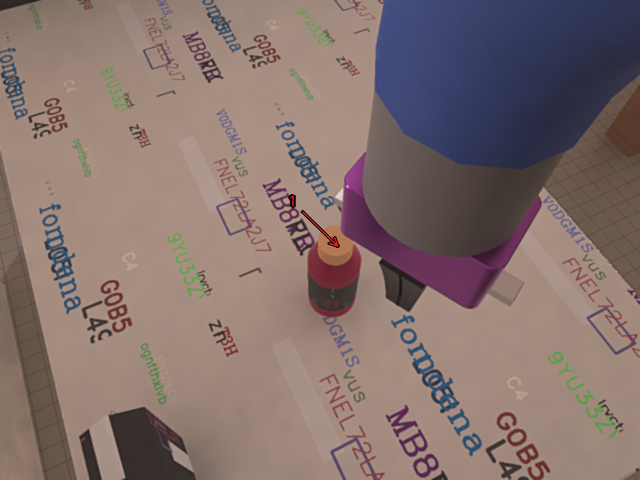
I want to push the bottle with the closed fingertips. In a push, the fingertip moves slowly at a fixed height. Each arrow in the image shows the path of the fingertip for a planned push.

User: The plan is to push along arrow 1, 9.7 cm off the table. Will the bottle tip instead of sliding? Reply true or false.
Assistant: true
